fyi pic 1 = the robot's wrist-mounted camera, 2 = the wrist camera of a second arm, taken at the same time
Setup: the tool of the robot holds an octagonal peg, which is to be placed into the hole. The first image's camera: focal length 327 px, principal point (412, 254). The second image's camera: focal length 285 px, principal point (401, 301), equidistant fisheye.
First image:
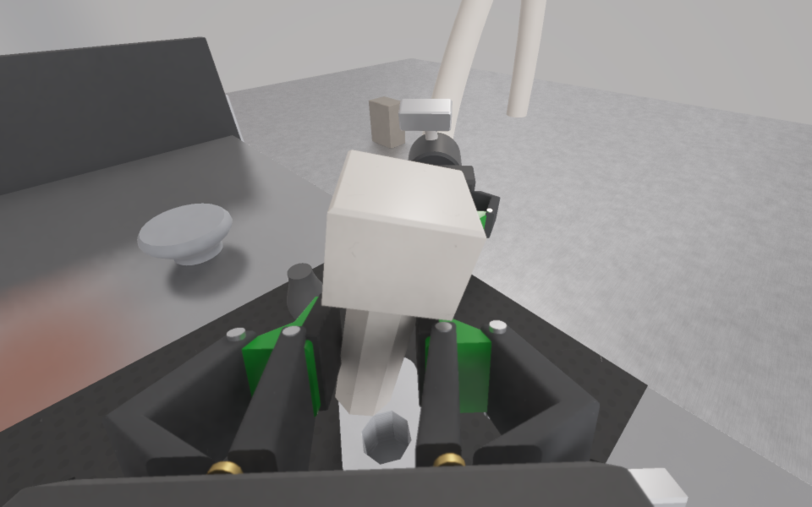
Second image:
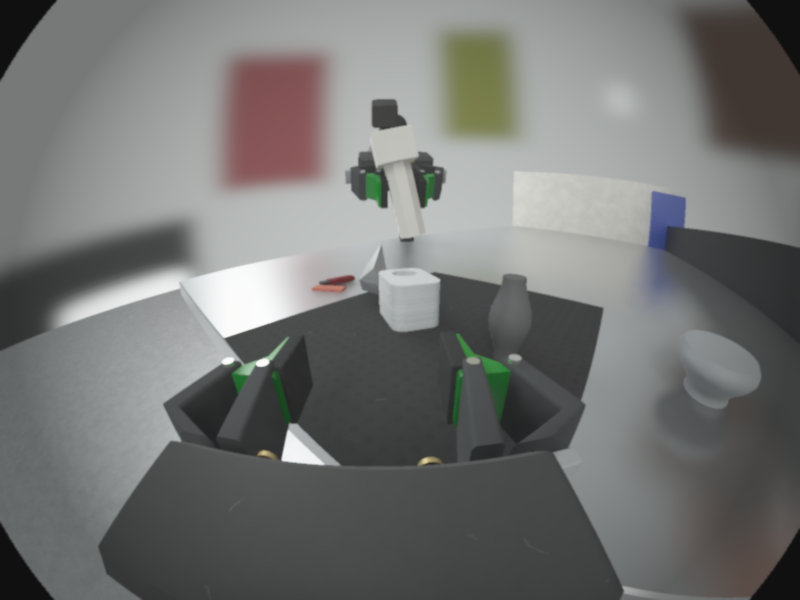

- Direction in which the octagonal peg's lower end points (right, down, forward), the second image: [0.22, 0.90, 0.37]
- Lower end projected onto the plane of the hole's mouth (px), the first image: (371, 426)
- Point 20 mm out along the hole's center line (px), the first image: (383, 417)
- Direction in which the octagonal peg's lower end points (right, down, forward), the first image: [-0.21, 0.78, 0.60]
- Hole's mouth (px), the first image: (386, 435)
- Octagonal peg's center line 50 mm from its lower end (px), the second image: (400, 181)
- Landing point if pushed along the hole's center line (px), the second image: (412, 273)
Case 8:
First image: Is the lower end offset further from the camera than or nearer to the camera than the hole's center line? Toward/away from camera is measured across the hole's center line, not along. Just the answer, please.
Further
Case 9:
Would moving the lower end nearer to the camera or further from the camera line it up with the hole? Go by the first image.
Nearer
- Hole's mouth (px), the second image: (404, 273)
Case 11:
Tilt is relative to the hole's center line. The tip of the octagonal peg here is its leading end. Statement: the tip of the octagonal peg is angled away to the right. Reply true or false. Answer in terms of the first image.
false
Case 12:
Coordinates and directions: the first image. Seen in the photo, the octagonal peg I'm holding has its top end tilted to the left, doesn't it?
No
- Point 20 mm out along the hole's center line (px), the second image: (404, 252)
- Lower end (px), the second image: (412, 234)
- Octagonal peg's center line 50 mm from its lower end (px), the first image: (381, 310)
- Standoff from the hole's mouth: 37 mm
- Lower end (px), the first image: (363, 388)
